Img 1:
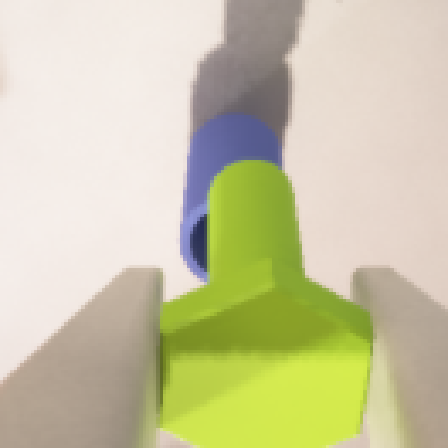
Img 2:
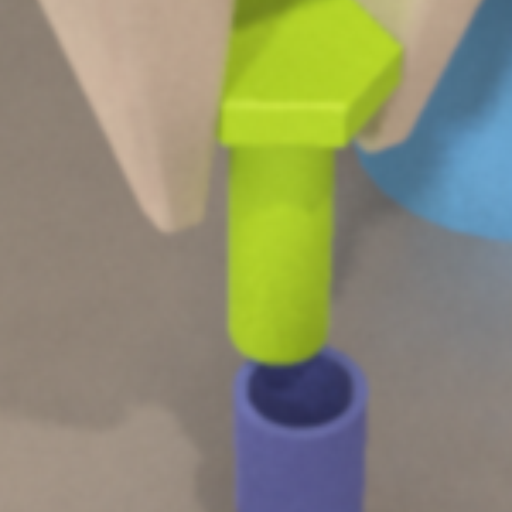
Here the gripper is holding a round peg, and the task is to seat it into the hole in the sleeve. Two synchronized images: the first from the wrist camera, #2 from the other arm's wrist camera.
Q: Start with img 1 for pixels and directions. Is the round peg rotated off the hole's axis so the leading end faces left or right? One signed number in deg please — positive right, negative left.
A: -1
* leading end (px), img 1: (251,197)
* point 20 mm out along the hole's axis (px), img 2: (301,258)
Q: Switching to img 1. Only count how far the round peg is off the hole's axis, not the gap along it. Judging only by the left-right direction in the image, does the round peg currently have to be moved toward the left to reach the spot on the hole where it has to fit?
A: Yes
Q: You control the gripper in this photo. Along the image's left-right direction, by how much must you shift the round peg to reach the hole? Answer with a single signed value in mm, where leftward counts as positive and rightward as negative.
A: +2.4 mm
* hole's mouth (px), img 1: (233,243)
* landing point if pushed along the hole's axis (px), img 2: (279,339)
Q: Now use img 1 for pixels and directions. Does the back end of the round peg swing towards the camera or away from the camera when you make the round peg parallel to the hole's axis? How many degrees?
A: 0 degrees
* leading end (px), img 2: (278,329)
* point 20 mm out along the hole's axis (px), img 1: (233,326)
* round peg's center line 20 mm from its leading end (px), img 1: (256,277)
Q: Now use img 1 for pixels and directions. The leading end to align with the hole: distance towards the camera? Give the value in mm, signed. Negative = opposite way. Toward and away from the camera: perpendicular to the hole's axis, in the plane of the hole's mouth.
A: -8.0
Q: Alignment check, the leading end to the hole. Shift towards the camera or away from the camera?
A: away
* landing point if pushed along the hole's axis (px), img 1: (251,192)
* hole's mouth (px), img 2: (300,389)
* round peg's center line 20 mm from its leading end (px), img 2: (281,195)
